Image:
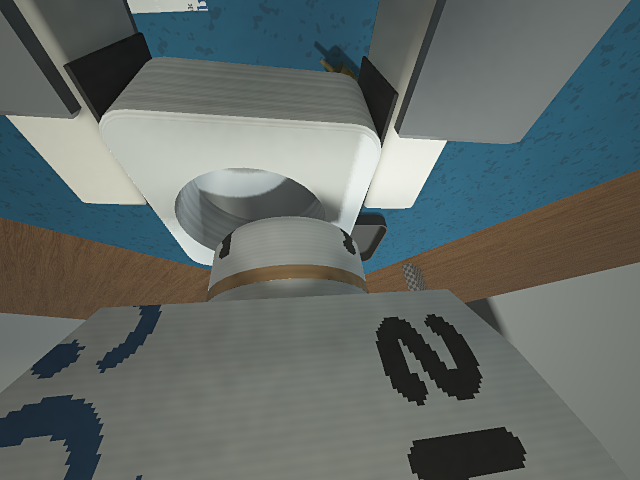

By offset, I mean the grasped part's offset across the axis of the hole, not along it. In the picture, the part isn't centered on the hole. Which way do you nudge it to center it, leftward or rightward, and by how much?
Leftward, 7.6 mm
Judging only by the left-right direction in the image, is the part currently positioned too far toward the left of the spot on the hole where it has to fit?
No
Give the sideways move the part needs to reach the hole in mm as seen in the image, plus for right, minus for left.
-7.6 mm
